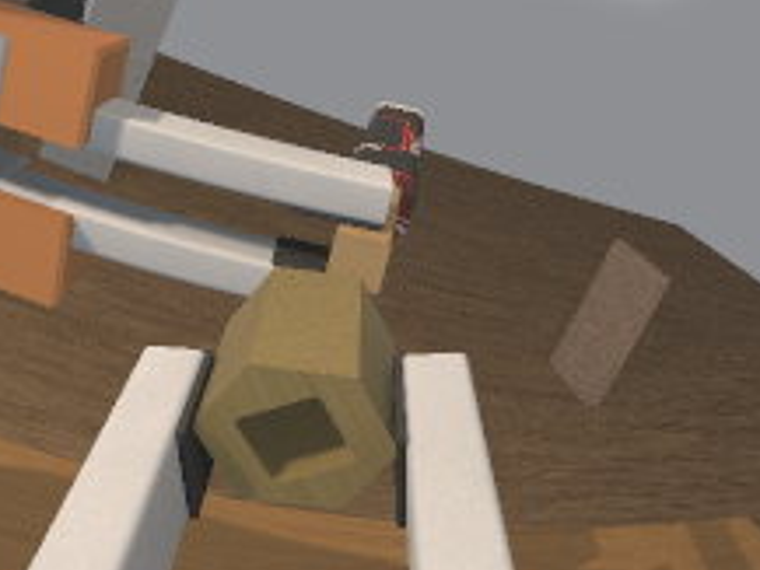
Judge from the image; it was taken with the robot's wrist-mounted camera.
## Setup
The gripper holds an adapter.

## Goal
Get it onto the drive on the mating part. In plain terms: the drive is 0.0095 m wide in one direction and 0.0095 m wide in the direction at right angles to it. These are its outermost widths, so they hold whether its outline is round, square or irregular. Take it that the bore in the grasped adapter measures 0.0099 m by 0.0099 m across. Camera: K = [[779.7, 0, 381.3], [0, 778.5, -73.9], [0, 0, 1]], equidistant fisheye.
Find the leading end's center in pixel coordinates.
[311, 332]
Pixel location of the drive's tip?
[357, 262]
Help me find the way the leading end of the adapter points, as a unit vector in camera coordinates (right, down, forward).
[-0.01, 0.00, 1.00]
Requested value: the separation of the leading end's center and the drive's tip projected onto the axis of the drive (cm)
2.91 cm
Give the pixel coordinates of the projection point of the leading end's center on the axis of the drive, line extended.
[335, 336]
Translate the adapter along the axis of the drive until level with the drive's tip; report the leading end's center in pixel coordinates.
[338, 259]
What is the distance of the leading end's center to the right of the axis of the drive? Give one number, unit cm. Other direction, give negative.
-0.32
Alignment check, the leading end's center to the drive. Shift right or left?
right
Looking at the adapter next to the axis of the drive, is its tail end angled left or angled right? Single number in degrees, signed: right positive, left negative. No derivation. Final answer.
6
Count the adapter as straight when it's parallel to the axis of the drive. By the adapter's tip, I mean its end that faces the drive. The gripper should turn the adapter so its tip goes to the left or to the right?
So the tip goes to the right.
